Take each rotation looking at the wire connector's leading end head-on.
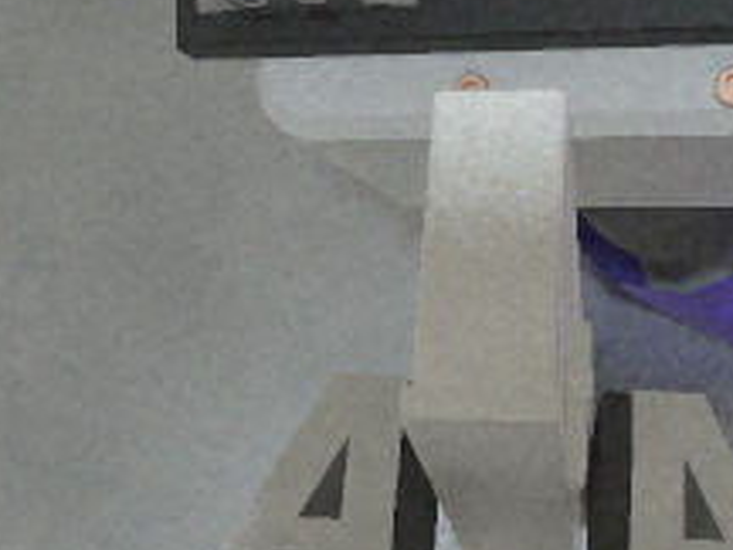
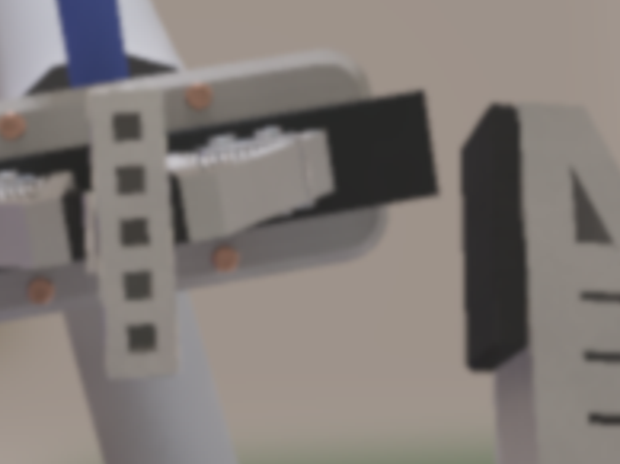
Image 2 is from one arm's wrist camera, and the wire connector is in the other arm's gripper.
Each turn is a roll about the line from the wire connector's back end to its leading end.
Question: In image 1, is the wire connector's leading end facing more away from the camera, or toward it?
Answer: away
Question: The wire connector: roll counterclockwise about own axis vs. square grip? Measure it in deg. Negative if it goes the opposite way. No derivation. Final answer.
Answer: -6
